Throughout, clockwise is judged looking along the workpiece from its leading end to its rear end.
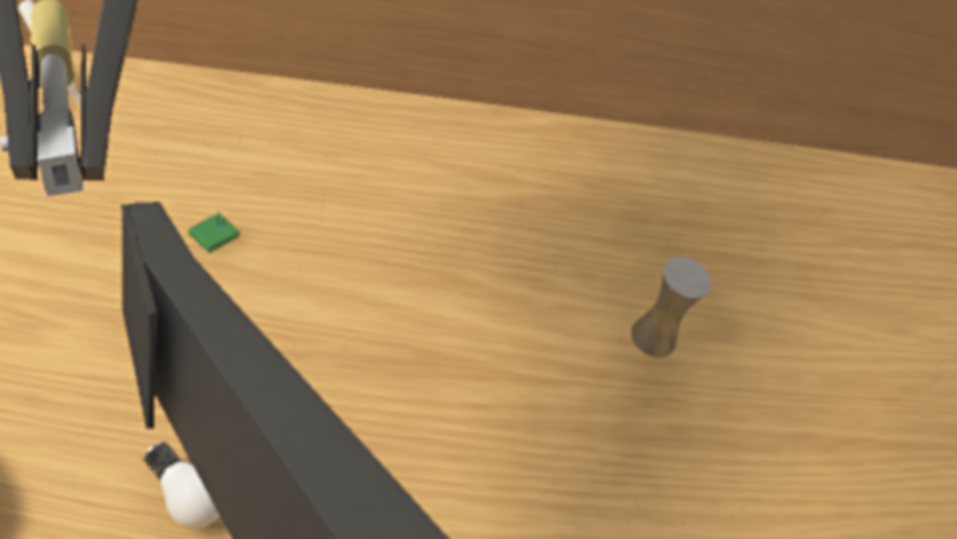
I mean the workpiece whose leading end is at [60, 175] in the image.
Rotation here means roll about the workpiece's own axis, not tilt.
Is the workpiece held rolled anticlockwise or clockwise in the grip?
anticlockwise
